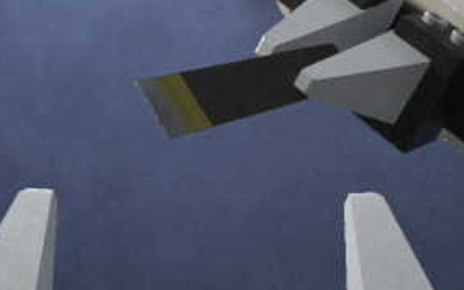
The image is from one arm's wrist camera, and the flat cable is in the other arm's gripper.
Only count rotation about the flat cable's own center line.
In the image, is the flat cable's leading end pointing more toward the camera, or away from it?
toward

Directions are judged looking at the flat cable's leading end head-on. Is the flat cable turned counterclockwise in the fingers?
no

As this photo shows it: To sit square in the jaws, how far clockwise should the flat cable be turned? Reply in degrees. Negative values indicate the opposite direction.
-18
